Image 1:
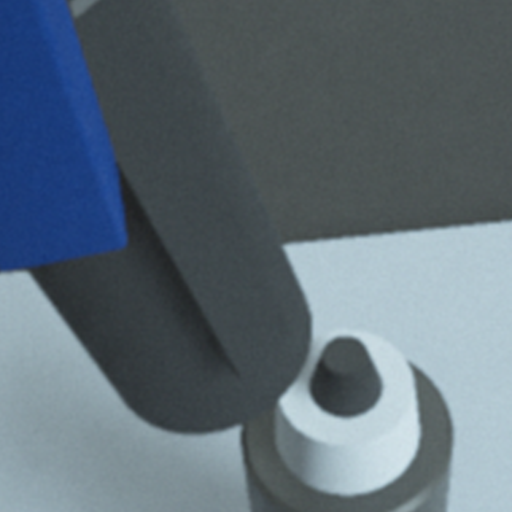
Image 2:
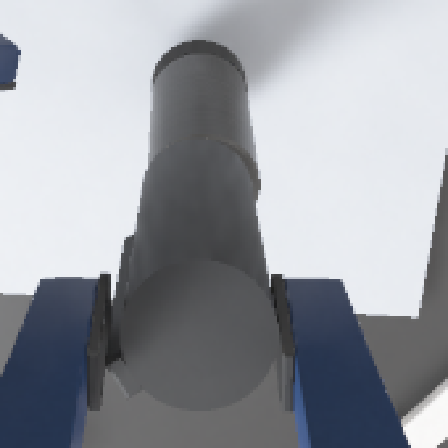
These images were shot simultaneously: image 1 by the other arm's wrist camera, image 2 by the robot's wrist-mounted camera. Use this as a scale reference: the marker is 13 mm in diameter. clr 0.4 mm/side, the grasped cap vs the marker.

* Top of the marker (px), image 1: (345, 354)

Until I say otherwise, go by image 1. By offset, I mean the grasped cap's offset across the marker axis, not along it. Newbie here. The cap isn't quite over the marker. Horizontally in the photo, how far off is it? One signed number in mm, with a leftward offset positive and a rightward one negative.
+10.6 mm
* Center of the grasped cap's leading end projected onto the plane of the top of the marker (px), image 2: (196, 167)
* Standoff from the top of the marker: 7.3 mm
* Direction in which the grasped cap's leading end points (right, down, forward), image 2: [0.00, -0.10, 0.99]
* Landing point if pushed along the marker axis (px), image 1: (219, 391)
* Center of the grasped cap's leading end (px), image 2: (196, 191)
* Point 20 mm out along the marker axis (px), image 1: (340, 202)
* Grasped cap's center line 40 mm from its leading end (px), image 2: (198, 311)
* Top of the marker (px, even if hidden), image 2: (205, 228)
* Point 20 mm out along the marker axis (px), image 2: (208, 307)
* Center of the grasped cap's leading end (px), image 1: (211, 342)
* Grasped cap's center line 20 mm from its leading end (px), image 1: (124, 192)

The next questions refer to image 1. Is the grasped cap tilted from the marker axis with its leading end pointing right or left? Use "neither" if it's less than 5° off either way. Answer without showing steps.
Right

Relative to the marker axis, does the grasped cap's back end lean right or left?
Left

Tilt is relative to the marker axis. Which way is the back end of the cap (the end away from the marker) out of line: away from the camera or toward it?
Toward it

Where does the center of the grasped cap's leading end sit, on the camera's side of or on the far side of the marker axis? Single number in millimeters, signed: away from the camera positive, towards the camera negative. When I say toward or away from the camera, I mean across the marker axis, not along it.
-2.5

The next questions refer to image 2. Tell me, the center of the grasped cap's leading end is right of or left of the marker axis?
Left

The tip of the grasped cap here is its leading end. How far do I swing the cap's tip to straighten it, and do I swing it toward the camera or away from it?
12°, toward the camera

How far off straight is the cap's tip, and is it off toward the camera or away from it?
12°, away from the camera
